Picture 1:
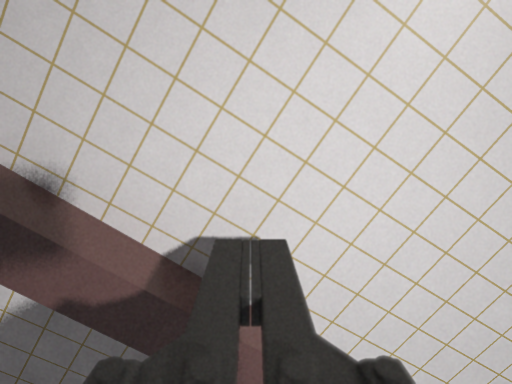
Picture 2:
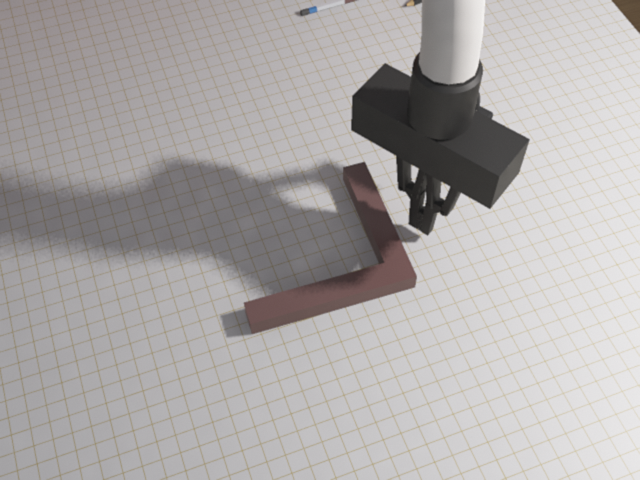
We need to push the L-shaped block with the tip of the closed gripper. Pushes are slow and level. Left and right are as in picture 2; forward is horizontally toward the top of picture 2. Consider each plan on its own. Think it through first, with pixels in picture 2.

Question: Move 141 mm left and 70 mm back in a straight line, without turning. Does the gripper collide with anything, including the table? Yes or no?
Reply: Path of the gripper's tip: (420, 226) to (269, 291)
Height above the table: 12 mm to 12 mm
After 16 mm, a finger hits the L-shaped block at (393, 225).
Answer: Yes

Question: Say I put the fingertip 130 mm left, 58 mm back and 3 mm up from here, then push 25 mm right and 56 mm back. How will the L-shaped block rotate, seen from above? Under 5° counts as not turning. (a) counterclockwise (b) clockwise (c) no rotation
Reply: Center of mass: (350, 259)
Path: (281, 277) to (308, 333)
Looking along the push, its line passes 67 mm right of the center of mass.
Pushing on the right turns it counterclockwise.
Answer: a

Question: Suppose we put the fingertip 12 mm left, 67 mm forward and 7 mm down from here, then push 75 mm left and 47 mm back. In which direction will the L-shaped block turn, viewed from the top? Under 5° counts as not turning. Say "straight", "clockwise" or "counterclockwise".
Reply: Center of mass: (350, 259)
Path: (403, 174) to (328, 213)
Looking along the push, its line passes 57 mm right of the center of mass.
Pushing on the right turns it counterclockwise.
Answer: counterclockwise

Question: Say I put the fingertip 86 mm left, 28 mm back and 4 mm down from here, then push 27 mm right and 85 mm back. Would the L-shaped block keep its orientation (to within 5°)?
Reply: Center of mass: (350, 259)
Path: (330, 253) to (362, 335)
Looking along the push, its line passes 15 mm right of the center of mass.
Pushing on the right turns it counterclockwise.
Answer: No.

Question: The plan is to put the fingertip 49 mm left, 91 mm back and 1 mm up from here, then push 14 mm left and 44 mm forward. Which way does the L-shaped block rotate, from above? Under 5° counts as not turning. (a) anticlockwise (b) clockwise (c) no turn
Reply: Center of mass: (350, 259)
Path: (371, 310) to (354, 268)
The line of the push goes through the center of mass.
That leaves almost no lever to turn it.
Answer: c

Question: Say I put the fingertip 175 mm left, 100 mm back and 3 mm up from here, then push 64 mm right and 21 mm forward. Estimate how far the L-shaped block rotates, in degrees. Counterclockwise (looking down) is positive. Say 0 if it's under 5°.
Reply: Center of mass: (350, 259)
Path: (228, 320) to (302, 299)
Looking along the push, its line passes 29 mm right of the center of mass.
Pushing on the right turns it counterclockwise.
Answer: 10

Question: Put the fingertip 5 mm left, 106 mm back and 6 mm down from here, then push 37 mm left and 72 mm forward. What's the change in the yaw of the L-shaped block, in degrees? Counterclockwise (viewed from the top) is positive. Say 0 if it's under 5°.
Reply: Center of mass: (350, 259)
Path: (422, 329) to (376, 260)
Looking along the push, its line passes 23 mm right of the center of mass.
Pushing on the right turns it counterclockwise.
Answer: 20

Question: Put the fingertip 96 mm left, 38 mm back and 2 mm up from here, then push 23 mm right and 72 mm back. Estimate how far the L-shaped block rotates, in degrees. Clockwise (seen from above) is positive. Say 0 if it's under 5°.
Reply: Center of mass: (350, 259)
Path: (318, 259) to (345, 330)
Looking along the push, its line passes 28 mm right of the center of mass.
Pushing on the right turns it counterclockwise.
Answer: -23
